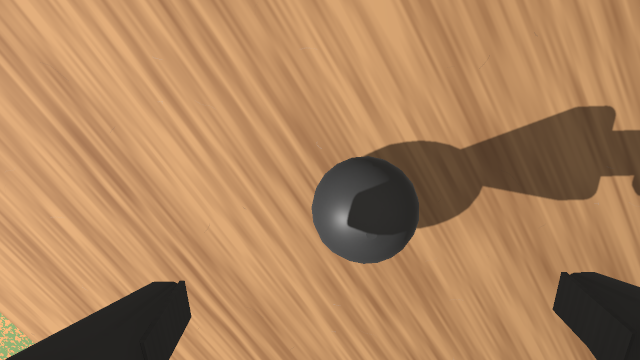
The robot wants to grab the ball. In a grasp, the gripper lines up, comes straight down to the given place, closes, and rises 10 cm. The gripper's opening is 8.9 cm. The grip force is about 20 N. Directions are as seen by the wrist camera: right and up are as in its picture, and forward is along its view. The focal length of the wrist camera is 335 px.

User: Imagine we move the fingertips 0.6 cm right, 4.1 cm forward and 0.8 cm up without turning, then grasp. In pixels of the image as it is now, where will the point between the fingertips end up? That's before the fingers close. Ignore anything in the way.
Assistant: (370, 234)

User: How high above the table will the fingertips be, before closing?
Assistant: 4.5 cm

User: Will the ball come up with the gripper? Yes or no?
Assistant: No

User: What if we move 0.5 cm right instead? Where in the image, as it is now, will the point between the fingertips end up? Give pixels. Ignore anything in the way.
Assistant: (391, 294)

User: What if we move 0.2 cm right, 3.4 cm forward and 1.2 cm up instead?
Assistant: (362, 224)

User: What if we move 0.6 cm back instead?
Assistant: (374, 303)

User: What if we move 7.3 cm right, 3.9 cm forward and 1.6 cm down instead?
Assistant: (556, 301)

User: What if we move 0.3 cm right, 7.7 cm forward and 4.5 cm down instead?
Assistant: (352, 333)

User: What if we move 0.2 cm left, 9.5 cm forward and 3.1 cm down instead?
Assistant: (339, 290)

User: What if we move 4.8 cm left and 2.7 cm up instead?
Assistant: (171, 184)
